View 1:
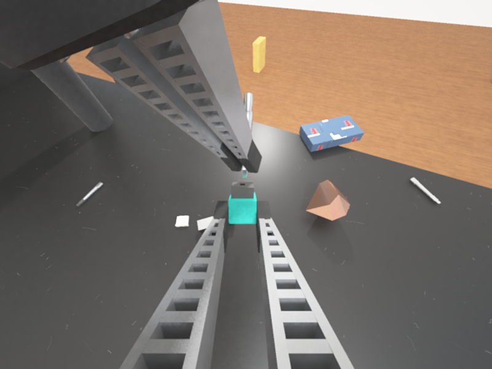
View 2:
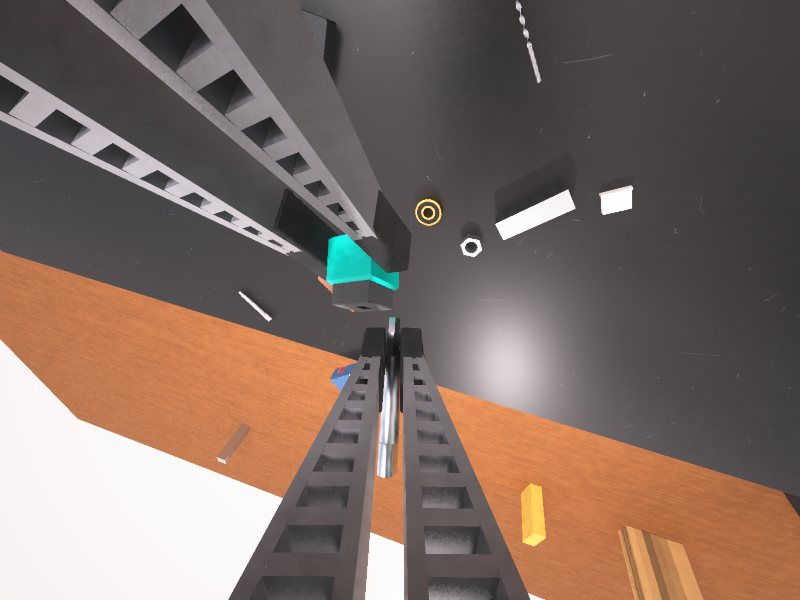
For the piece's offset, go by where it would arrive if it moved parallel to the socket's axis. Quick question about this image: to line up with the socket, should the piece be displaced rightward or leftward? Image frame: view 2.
It should be displaced leftward.
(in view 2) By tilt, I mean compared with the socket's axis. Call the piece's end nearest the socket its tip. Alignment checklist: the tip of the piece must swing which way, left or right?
left
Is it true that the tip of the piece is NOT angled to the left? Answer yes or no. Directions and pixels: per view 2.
yes
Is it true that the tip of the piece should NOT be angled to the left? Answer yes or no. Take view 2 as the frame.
no
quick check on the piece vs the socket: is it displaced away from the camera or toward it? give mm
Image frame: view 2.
away from the camera, 23.2 mm
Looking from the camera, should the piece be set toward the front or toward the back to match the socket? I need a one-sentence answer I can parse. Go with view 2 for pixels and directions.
It should be set toward the front.
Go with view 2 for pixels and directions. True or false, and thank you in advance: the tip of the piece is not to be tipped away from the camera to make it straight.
False
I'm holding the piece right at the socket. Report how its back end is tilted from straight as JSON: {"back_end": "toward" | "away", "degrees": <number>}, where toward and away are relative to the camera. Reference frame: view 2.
{"back_end": "away", "degrees": 1.8}
